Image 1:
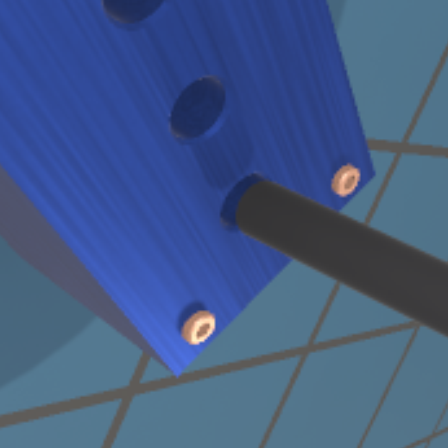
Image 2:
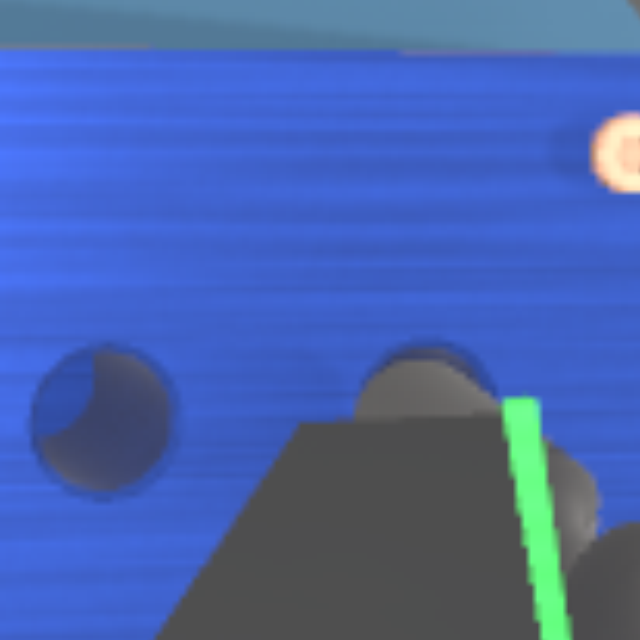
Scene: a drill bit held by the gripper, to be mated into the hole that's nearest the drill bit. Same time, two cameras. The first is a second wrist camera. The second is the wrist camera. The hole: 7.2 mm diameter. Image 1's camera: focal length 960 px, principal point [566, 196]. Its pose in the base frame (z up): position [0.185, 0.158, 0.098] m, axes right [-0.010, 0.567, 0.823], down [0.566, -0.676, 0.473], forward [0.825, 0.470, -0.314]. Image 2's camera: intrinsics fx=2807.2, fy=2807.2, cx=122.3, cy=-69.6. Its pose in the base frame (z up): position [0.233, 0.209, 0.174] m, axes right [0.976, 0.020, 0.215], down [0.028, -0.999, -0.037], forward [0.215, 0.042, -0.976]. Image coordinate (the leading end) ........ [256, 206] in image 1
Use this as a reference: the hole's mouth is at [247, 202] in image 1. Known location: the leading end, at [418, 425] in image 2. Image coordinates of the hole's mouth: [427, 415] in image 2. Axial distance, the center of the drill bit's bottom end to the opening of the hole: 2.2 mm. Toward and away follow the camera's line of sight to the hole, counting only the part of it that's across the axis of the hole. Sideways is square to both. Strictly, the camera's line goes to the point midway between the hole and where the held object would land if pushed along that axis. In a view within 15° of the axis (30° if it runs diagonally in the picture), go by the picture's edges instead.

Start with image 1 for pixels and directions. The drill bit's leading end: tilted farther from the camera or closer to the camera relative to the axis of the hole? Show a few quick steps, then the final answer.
If it were straight, the drill bit would be seen about 57° from end-on
It's seen about 46° from end-on
Its tail end leans 57 - 46 = 11° closer to the camera, so its leading end points farther from the camera
=> Farther
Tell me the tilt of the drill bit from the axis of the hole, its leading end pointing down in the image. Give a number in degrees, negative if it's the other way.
5
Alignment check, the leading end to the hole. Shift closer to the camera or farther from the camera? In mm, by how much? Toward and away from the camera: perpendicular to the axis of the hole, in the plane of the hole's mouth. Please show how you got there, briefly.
Image 1: leading end at [256, 206], hole at [247, 202]
Image 2: leading end at [418, 425], hole at [427, 415]
Let g be the gap along the axis, d the offset away from image 1's camera, and s the offset downward in image 1
s ≈ -0.2 mm
In image 1 it looks 1.2 mm out along the axis: 0.83 g + 0.56 d = 1.2
In image 2 it looks 0.6 mm across the axis (down is positive): -0.64 d + 0.77 s = 0.6
Solving: g = 2.2 mm, d = -1.2 mm
=> Farther, 1.2 mm
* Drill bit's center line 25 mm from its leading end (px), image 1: [413, 282]
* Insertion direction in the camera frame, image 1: [-0.82, -0.47, 0.31]
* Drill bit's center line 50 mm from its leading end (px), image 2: [566, 578]
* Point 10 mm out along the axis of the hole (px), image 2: [491, 441]
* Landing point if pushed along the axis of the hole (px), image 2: [405, 419]
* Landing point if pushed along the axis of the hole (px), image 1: [243, 197]
